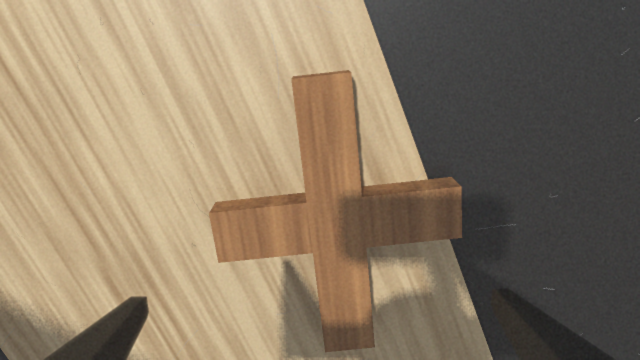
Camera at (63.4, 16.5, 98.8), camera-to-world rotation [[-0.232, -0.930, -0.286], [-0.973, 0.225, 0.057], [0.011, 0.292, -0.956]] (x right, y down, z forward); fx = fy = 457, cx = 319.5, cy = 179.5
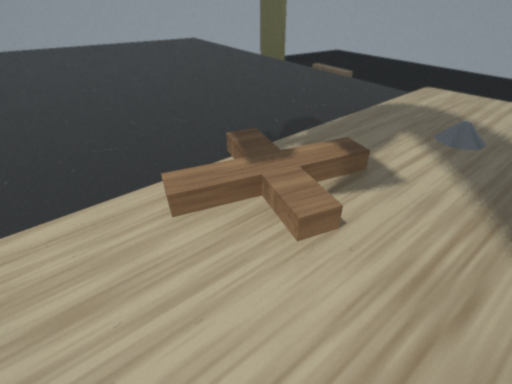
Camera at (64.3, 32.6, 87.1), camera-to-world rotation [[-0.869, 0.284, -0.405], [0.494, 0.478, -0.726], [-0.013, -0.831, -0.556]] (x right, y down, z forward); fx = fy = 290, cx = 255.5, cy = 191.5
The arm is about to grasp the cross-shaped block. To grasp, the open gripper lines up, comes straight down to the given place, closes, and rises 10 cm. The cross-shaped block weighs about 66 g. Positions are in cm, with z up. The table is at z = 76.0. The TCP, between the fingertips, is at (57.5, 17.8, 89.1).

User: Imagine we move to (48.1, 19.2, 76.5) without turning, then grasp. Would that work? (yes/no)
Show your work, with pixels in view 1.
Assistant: Open fingertips: (259, 328) and (406, 325)
Their height above the table: 0.5 cm
Way in: clear.
The fingers overlap it by 1.2 cm from their tips.
Width at the pads: 2.6 cm
Once gripped, the pads press on it head-on.
Weight: about 66 g
Center of mass: (336, 219), 6.7 cm horizontally from the middle of where it's gripped
The pads can hold that.
Answer: yes

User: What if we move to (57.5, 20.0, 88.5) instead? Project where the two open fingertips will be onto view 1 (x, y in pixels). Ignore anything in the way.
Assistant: (72, 310) and (398, 303)

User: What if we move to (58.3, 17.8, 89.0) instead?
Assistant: (137, 275) and (487, 268)
